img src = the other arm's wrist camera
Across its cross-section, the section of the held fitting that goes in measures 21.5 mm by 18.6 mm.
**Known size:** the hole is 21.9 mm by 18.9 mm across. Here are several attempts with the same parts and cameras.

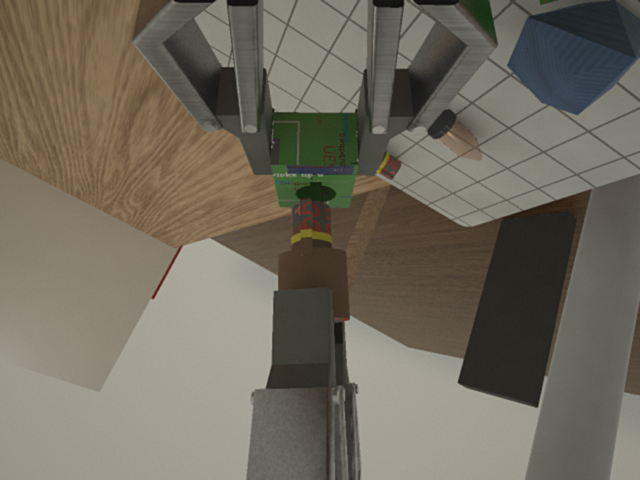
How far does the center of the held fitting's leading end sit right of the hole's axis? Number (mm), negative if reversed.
-2.2
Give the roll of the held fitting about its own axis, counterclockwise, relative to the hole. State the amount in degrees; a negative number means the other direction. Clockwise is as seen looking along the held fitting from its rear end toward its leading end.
+12
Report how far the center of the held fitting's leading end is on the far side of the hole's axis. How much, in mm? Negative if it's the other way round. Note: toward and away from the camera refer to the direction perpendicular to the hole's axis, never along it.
+5.6
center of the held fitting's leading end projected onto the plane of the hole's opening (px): [311, 199]
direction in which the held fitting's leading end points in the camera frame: [-0.03, -0.95, 0.31]

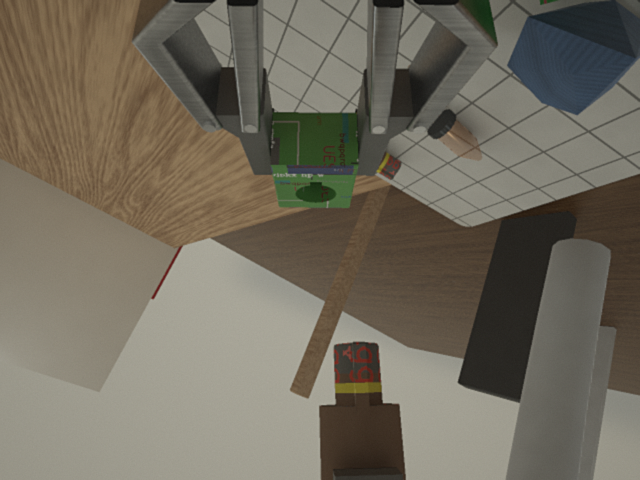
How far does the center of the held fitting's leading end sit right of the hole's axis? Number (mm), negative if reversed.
+16.7
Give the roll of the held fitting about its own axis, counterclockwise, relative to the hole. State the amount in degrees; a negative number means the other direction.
0
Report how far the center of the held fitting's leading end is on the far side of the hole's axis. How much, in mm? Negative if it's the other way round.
+1.4
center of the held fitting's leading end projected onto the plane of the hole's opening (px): [351, 195]
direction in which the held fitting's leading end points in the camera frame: [-0.02, -0.94, 0.33]

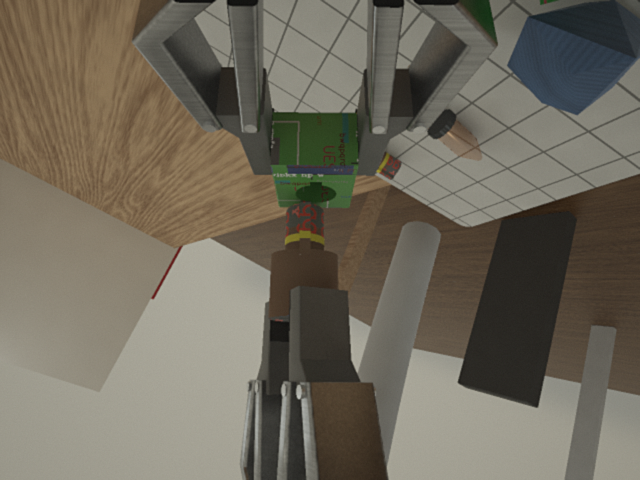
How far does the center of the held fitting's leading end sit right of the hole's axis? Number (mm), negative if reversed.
-5.0
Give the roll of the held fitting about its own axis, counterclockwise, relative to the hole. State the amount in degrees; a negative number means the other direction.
-2
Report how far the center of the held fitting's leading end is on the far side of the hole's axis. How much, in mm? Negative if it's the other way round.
+12.1
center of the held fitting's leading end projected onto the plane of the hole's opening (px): [305, 204]
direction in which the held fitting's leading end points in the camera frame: [0.01, -0.95, 0.31]

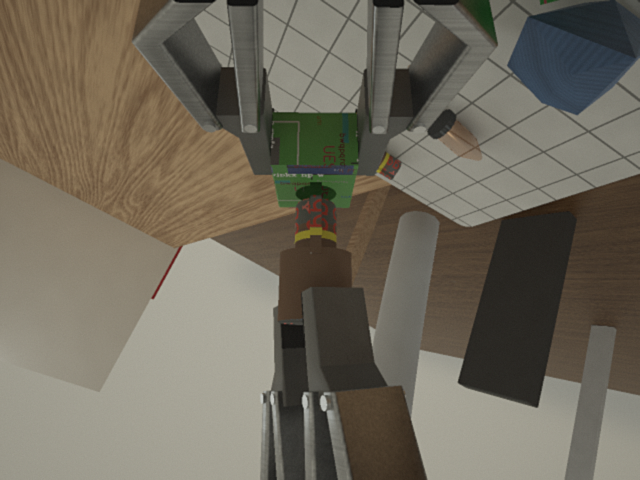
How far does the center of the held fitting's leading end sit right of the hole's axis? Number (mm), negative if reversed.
0.0
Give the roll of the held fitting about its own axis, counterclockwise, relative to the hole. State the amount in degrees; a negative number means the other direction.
0
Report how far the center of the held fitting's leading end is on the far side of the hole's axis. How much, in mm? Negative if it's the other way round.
0.0
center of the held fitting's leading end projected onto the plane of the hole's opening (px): [315, 194]
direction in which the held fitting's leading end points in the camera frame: [0.01, -0.95, 0.31]

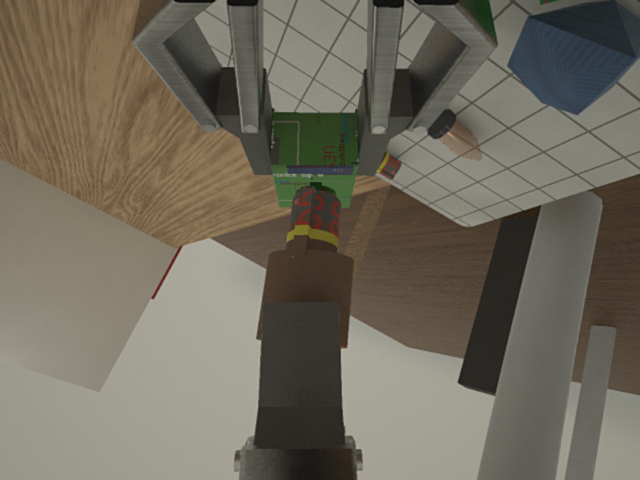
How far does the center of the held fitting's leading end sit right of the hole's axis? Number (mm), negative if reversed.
+0.5
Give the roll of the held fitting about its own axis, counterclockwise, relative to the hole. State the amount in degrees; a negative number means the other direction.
+18
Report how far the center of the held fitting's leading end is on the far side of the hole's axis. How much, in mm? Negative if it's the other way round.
-30.2
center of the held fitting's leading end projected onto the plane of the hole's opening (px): [317, 160]
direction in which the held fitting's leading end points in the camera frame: [0.10, -0.94, 0.32]

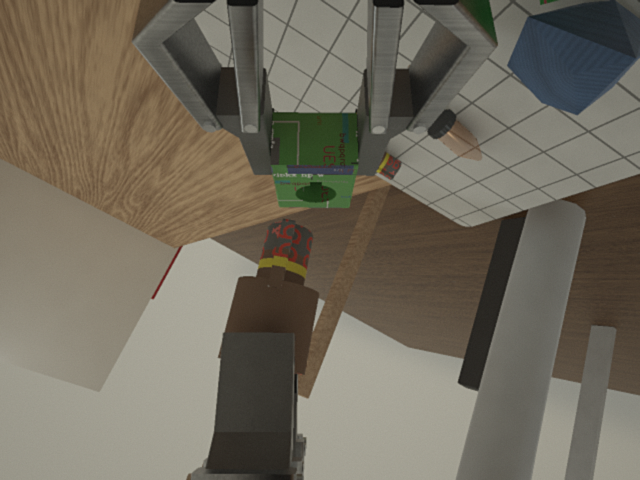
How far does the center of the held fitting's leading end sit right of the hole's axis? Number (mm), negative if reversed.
-10.4
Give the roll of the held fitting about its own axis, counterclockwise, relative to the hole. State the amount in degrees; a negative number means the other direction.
0
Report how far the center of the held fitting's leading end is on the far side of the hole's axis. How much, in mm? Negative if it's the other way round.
-18.1
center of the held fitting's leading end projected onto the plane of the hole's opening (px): [292, 175]
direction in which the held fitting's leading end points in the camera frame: [0.18, -0.93, 0.33]

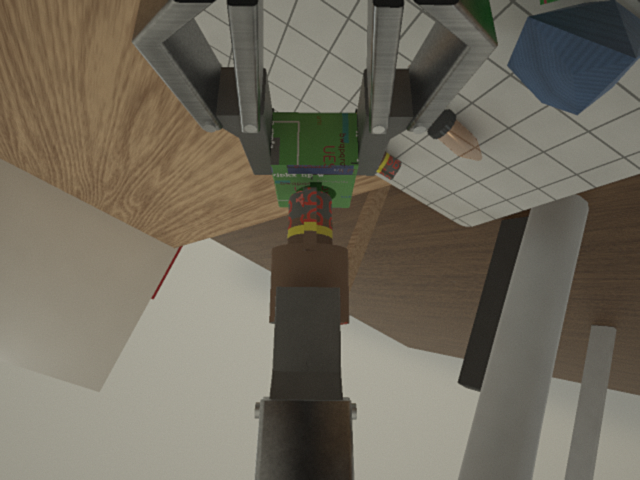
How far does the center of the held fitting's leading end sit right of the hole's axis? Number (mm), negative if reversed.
-2.4
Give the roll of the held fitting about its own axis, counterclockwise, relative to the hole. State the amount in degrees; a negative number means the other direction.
-1
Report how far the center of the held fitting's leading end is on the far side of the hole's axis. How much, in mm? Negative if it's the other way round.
-11.7
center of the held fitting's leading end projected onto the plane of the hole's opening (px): [310, 182]
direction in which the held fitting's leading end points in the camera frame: [0.01, -0.96, 0.28]

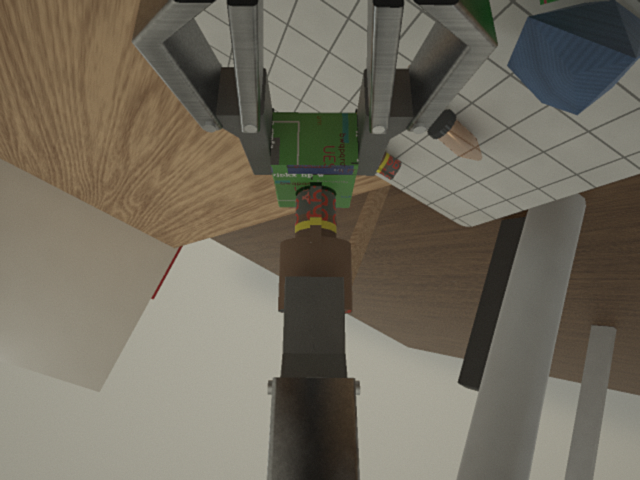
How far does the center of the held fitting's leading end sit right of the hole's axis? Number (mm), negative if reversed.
0.0
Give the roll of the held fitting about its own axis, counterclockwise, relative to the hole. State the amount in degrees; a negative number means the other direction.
0
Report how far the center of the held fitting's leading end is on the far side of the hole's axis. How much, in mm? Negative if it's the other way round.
0.0
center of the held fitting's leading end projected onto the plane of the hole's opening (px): [315, 194]
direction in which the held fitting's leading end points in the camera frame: [0.01, -0.95, 0.31]
